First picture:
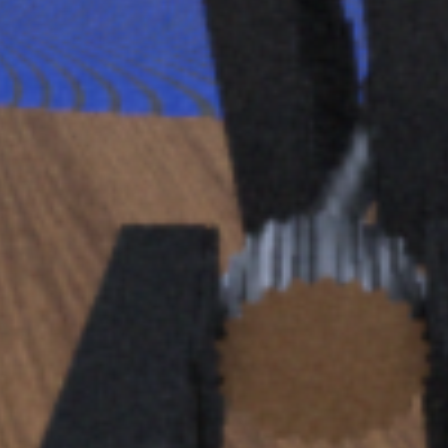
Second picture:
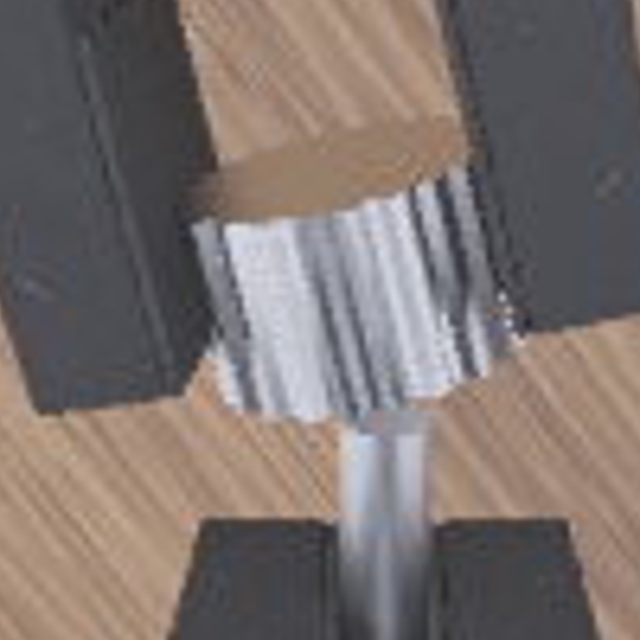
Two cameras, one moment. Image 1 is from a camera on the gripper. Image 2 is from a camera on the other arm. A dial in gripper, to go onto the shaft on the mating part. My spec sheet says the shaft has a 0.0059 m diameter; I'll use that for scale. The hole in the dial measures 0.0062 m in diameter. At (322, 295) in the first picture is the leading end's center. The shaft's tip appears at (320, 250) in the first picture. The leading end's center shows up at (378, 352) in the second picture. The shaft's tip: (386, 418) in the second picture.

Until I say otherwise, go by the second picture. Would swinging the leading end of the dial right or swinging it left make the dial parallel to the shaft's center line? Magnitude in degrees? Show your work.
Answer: Leading end at (378, 352)
10 mm back along its center line: (342, 212)
If it were straight, that would be at (378, 210)
The difference has a component of 36.7 px left
At about 15.7 px/mm, that's 36.7 / 15.7 = 2.3 mm
Its rear end leans asin(2.3 / 10) = 13° that way, so its leading end points right
So: Left, 13 degrees
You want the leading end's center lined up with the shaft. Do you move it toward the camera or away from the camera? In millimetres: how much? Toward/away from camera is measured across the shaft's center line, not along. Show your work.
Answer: The second picture: leading end at (378, 352), shaft at (386, 418)
The first picture: leading end at (322, 295), shaft at (320, 250)
Let g be the gap along the axis, d the offset away from the second picture's camera, and s the offset to the right in the second picture
s ≈ -0.5 mm
In the second picture it looks 4.4 mm out along the axis: 0.91 g + 0.41 d = 4.4
In the first picture it looks 4.3 mm out along the axis: 0.55 g + 0.74 d + 0.39 s = 4.3
Solving: g = 3.2 mm, d = 3.7 mm
So: Toward, 3.7 mm
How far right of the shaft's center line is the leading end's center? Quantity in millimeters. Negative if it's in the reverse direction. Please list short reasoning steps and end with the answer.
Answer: Leading end at (378, 352), shaft at (386, 418)
Gap along the axis ≈ 3.1 mm
Pushed straight on, it lands at (377, 395)
Its miss has a component of 8.2 px left
Scale that way ≈ 15.59 px/mm
Offset = 8.2 / 15.59 = 0.5 mm
So: -0.5
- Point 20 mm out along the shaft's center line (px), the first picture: (270, 352)
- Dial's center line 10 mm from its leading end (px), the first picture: (323, 347)
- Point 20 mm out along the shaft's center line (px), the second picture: (387, 123)
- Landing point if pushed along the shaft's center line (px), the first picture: (329, 280)
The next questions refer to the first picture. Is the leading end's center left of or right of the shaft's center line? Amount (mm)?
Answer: Right, 2.2 mm
